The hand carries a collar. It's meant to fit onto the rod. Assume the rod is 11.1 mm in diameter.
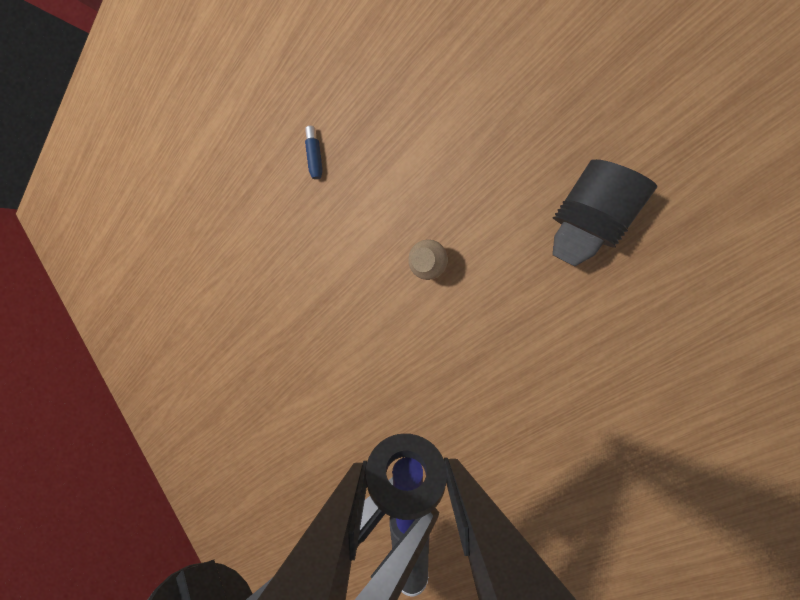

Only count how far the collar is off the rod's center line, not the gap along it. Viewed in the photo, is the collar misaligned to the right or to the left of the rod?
Left

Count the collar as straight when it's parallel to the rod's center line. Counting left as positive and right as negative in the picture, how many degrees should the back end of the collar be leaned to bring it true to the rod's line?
3°

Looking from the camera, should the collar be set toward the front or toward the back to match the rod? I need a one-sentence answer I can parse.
It should be set toward the back.

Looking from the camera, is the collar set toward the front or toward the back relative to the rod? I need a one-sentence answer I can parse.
It is set toward the front.

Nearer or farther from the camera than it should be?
nearer
